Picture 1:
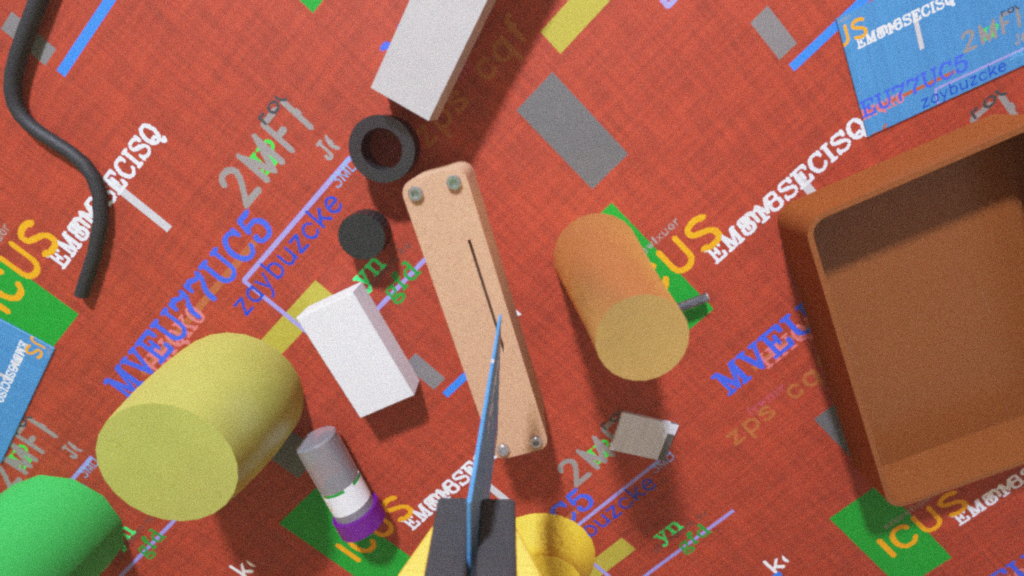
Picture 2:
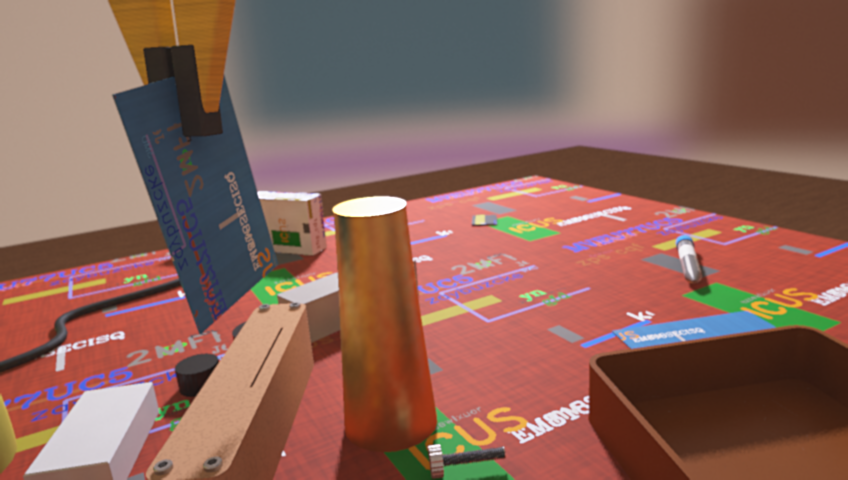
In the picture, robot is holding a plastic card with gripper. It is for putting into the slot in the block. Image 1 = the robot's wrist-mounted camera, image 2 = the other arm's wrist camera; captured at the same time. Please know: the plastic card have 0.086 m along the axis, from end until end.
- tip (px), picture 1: x=498, y=376
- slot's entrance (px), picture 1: x=487, y=298
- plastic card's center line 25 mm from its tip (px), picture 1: x=492, y=418
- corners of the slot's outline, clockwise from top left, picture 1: x=468, y=242, x=471, y=241, x=505, y=351, x=503, y=351
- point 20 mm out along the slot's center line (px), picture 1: x=485, y=314
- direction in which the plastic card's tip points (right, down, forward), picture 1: [0.05, -0.44, 0.90]
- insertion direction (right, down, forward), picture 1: [0.00, -0.32, 0.95]
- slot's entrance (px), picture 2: x=268, y=354
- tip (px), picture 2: x=242, y=296
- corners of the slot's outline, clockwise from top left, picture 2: x=280, y=328, x=282, y=328, x=253, y=385, x=249, y=386
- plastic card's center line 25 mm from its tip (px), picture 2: x=224, y=239
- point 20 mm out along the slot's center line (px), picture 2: x=261, y=313
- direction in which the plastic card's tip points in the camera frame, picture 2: [0.15, 0.90, 0.40]
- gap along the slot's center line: 36.6 mm
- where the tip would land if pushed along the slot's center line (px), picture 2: x=256, y=377
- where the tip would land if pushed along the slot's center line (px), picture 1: x=501, y=338

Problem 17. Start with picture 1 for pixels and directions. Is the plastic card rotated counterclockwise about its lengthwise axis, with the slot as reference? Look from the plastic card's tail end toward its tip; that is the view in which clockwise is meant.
no

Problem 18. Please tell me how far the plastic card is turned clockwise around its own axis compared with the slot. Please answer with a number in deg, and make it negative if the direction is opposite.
18.4

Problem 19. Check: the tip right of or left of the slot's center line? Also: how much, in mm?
7.7 mm right

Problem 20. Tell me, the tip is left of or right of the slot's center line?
right

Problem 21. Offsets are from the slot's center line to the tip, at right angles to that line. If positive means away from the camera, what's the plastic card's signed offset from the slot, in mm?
+18.0 mm

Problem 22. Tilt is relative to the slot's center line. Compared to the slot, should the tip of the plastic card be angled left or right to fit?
Left.

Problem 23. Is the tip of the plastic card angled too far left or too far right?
Too far right

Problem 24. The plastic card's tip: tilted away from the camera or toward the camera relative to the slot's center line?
toward

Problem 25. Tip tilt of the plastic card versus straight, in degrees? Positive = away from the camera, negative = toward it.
-7.7°
